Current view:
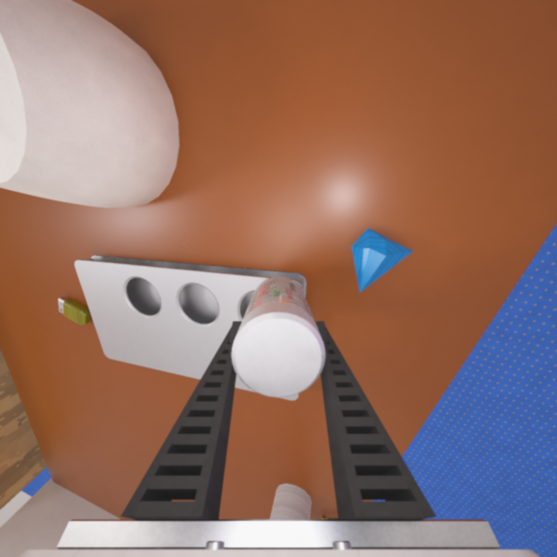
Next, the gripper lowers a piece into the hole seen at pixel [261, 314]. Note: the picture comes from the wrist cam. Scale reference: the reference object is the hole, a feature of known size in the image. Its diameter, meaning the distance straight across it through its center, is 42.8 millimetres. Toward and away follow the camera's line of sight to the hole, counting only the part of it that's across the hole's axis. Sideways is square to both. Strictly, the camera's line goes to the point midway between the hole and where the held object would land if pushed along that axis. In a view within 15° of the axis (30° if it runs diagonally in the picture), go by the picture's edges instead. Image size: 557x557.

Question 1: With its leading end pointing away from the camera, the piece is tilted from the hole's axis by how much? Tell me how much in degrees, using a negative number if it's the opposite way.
15.5
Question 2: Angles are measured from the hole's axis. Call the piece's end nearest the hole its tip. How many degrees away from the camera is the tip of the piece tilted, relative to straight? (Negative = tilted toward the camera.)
15.5°
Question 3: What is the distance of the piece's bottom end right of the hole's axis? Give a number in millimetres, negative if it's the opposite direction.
6.1
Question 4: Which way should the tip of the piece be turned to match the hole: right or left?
Right
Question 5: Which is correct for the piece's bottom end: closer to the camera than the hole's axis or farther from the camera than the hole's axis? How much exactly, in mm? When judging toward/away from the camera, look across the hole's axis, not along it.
25.3 mm closer
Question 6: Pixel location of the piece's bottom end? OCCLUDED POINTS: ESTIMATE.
(278, 301)
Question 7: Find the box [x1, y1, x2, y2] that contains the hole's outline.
[239, 291, 285, 335]
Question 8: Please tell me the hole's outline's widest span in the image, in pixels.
49
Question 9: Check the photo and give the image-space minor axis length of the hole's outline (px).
40
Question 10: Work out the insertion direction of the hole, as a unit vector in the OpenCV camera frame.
[0.26, -0.34, 0.90]
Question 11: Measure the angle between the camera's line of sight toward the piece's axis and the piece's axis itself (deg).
17.7
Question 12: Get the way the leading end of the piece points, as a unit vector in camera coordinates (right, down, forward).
[0.00, -0.20, 0.98]
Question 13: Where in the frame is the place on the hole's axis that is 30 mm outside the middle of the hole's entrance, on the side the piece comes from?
(248, 333)
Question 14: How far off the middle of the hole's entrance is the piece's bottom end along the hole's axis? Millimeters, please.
9.2 mm
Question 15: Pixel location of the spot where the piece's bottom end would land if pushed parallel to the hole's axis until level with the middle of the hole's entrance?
(281, 297)
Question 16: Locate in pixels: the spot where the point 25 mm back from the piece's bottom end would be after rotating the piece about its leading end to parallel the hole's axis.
(268, 317)
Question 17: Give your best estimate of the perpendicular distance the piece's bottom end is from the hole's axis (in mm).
26.1
